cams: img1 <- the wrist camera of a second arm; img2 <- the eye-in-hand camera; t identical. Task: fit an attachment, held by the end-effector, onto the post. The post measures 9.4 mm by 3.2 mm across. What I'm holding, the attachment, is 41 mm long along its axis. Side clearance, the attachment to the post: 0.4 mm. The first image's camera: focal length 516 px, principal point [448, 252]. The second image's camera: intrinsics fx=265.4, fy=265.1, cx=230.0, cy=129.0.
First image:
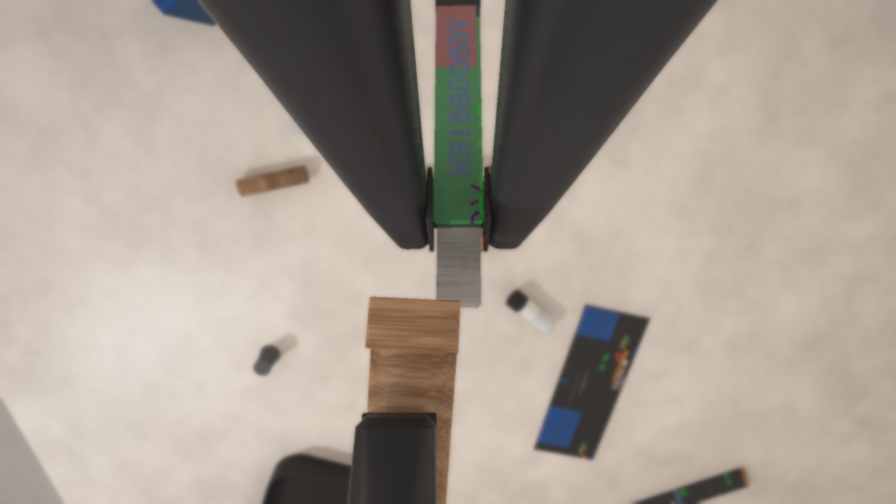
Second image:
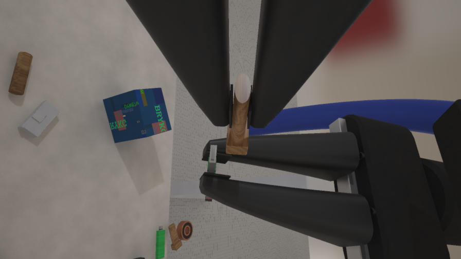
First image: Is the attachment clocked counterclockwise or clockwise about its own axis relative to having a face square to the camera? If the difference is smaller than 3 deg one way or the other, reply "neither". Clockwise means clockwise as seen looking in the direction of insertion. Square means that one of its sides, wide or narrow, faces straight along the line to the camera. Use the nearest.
counterclockwise
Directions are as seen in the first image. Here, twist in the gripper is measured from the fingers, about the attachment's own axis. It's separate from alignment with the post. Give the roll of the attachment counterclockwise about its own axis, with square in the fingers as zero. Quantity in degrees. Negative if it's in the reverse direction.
0
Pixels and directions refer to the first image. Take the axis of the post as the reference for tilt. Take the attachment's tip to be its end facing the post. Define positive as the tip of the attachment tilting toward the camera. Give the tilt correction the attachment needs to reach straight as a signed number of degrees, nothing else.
-4
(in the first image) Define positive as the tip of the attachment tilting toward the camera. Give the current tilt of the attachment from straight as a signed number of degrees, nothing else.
4
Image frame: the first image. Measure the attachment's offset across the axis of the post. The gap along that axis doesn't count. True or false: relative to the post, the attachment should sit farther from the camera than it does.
True
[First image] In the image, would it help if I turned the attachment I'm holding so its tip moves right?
No
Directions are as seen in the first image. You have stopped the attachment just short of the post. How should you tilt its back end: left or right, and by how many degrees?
Right, 3°
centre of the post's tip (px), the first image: [458, 308]
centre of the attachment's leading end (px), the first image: [416, 301]
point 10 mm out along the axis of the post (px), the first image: [458, 356]
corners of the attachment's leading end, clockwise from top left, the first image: [368, 296], [460, 300], [460, 307], [377, 303]
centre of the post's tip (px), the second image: [213, 153]
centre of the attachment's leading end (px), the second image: [236, 139]
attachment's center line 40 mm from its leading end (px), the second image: [242, 89]
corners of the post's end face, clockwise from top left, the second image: [212, 145], [215, 145], [214, 160], [210, 160]
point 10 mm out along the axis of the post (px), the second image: [214, 144]
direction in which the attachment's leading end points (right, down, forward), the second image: [-0.03, 0.51, 0.86]
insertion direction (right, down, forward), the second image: [-0.10, 0.46, 0.88]
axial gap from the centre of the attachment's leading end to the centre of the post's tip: 1 mm
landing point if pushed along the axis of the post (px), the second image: [236, 140]
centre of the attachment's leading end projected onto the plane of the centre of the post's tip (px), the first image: [416, 297]
